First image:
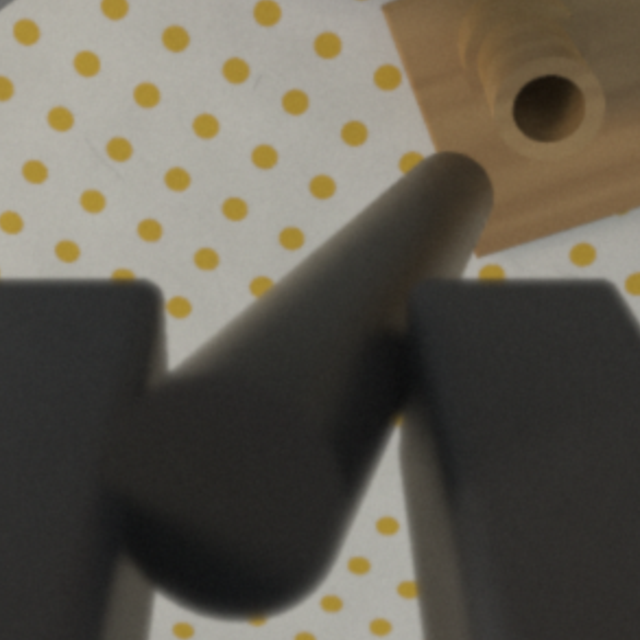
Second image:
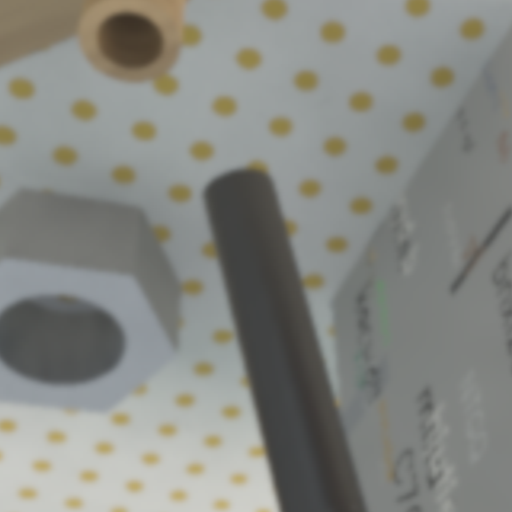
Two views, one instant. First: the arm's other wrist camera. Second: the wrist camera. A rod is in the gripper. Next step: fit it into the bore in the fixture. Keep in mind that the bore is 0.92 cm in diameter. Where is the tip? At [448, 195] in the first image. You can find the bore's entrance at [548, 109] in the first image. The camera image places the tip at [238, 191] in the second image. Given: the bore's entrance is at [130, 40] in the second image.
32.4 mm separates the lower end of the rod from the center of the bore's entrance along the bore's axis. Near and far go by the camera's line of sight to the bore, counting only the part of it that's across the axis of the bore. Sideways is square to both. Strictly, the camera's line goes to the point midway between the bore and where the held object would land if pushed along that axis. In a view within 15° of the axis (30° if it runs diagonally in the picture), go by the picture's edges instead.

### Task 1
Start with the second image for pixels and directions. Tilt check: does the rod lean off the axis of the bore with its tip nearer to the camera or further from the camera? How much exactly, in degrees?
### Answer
13° nearer
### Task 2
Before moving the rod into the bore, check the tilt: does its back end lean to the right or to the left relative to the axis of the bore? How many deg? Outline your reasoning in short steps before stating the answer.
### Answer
Tip at [238, 191]
30 mm back along its center line: [296, 408]
If it were straight, that would be at [236, 375]
The difference has a component of 66.8 px to the right
At about 9.64 px/mm, that's 66.8 / 9.64 = 6.9 mm
Its back end leans asin(6.9 / 30) = 13° that way, so its tip points to the left
=> 13° right
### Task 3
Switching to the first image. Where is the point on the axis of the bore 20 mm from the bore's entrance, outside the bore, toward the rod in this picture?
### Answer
[577, 169]
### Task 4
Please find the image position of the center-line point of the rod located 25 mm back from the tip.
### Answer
[411, 244]
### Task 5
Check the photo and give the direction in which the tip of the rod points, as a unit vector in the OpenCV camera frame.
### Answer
[0.26, -0.08, 0.96]
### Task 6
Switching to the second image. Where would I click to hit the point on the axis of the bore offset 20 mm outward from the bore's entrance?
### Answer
[118, 124]
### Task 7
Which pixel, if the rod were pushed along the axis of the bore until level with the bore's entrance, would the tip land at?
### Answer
[240, 47]
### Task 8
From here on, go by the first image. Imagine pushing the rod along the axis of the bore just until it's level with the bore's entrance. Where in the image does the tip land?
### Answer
[431, 92]
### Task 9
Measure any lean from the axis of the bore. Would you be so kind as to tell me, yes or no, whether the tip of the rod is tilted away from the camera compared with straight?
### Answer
Yes
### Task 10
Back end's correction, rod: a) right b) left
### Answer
a
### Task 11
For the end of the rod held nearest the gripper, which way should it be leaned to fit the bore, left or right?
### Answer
right
